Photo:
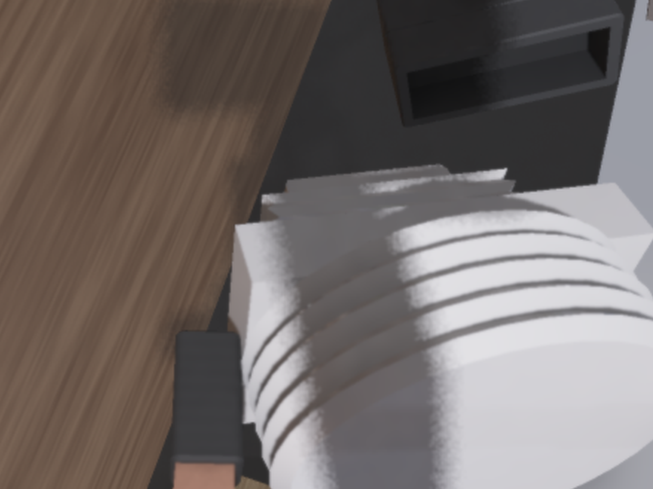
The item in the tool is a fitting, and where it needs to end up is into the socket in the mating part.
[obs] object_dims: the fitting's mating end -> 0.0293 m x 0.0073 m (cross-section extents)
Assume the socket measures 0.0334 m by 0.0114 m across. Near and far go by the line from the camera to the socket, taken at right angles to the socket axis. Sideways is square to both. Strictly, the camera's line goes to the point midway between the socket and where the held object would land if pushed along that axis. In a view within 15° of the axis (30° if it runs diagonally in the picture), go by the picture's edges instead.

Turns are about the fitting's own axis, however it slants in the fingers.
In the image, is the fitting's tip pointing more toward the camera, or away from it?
Away
